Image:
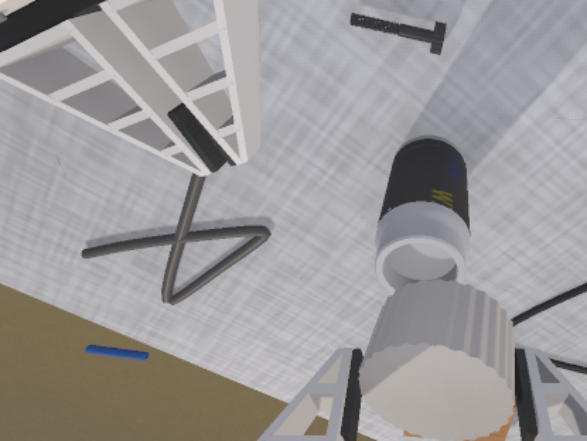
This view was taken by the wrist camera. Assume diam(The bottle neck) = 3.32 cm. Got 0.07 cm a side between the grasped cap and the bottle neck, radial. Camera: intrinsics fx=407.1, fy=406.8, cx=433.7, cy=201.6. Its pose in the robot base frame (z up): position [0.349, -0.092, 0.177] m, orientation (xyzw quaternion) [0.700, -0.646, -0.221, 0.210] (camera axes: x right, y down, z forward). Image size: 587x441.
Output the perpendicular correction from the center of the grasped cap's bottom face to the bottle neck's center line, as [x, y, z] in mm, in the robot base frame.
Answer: [-4.6, 9.3, 0.0]
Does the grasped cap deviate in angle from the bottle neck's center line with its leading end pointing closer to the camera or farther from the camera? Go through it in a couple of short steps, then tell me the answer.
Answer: Leading end at (445, 330)
20 mm back along its center line: (434, 391)
If it were straight, that would be at (444, 394)
The difference has a component of 2.3 px closer to the camera
At about 2.11 px/mm, that's 2.3 / 2.11 = 1.1 mm
Its tail end leans asin(1.1 / 20) = 3° that way, so its leading end points farther from the camera
Answer: farther
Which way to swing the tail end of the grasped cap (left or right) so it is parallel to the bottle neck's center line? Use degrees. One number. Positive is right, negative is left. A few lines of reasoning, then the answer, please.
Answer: Leading end at (445, 330)
20 mm back along its center line: (434, 391)
If it were straight, that would be at (444, 394)
The difference has a component of 10.0 px left
At about 3.89 px/mm, that's 10.0 / 3.89 = 2.6 mm
Its tail end leans asin(2.6 / 20) = 7° that way, so its leading end points right
Answer: 7
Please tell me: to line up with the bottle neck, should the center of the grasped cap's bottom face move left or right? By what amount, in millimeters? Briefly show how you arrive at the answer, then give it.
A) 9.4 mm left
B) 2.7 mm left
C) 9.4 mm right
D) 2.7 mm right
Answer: Leading end at (445, 330), bottle neck at (420, 271)
Gap along the axis ≈ 27.8 mm
Pushed straight on, it lands at (446, 264)
Its miss has a component of 26.3 px right
Scale that way ≈ 2.8 px/mm
Offset = 26.3 / 2.8 = 9.4 mm
Answer: A
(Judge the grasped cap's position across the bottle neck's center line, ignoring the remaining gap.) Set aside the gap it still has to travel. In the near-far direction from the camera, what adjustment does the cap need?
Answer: Move it farther from the camera.
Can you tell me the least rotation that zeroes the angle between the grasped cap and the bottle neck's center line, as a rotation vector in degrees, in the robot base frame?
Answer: [7, -3, 0]
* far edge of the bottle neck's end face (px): (419, 301)
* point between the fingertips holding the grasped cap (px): (438, 356)
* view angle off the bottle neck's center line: 45°
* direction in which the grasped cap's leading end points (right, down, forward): [0.16, -0.52, 0.84]
